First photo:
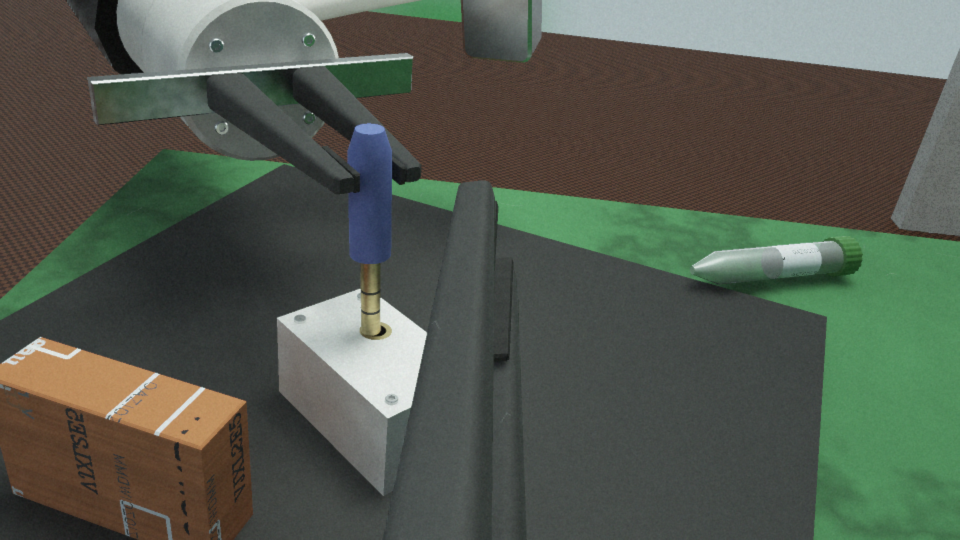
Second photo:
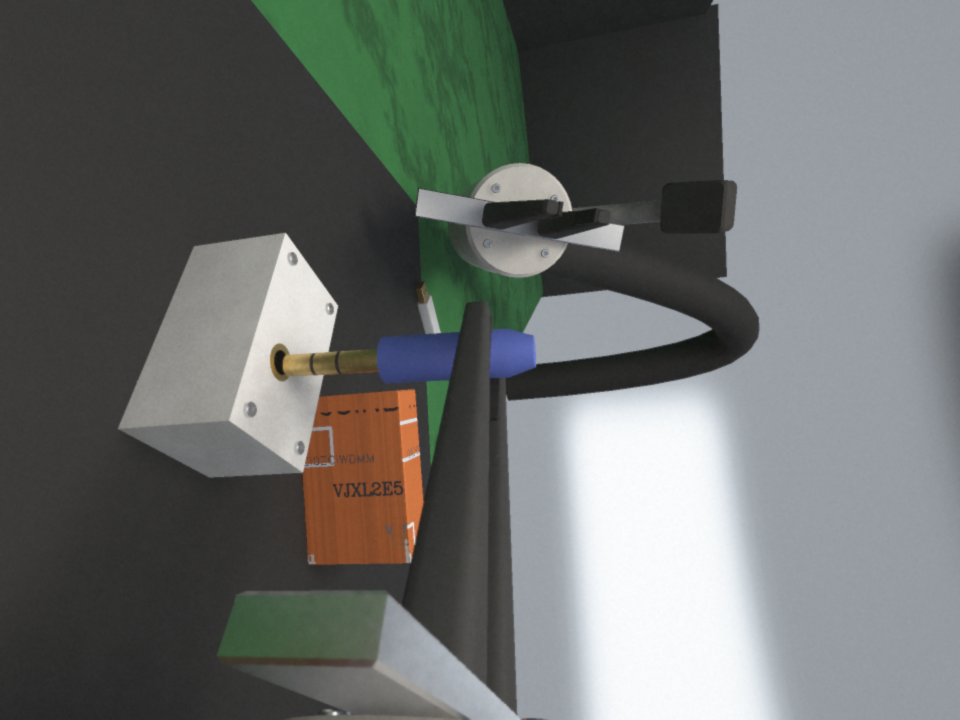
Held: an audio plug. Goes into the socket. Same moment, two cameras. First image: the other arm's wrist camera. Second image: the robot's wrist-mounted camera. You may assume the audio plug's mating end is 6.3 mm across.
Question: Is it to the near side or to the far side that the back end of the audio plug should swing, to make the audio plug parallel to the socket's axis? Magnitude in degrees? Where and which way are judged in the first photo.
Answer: 0 degrees
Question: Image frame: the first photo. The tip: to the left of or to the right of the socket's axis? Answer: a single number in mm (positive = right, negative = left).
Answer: -1.6
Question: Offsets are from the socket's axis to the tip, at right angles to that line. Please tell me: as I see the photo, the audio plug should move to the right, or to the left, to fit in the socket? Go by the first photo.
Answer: To the right
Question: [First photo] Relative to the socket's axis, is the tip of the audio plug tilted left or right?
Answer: Right
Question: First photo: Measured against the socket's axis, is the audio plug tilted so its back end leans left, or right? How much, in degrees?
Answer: Left, 2 degrees
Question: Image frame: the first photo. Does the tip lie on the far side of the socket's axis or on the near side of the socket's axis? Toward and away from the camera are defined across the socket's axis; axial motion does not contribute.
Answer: Near side
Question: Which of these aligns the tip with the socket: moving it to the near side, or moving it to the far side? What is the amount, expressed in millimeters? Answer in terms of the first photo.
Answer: Far side, 1.4 mm
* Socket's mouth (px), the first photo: (375, 330)
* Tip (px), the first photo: (370, 332)
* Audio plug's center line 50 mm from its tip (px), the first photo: (370, 195)
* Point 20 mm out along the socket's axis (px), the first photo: (378, 279)
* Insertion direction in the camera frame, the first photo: [-0.10, 0.86, 0.50]
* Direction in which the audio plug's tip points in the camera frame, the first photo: [-0.07, 0.86, 0.51]
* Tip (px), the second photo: (285, 365)
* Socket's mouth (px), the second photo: (281, 362)
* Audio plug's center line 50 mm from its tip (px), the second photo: (456, 355)
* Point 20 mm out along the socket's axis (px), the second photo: (346, 356)
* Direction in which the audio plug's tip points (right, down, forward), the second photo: [-0.98, 0.06, 0.18]
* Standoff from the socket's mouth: 0.2 mm
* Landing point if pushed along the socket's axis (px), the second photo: (285, 365)
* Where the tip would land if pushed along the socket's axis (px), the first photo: (370, 332)
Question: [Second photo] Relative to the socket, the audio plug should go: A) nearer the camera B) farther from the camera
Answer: A
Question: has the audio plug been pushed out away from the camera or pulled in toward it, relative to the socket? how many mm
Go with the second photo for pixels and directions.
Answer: pushed out away from the camera, 1.9 mm
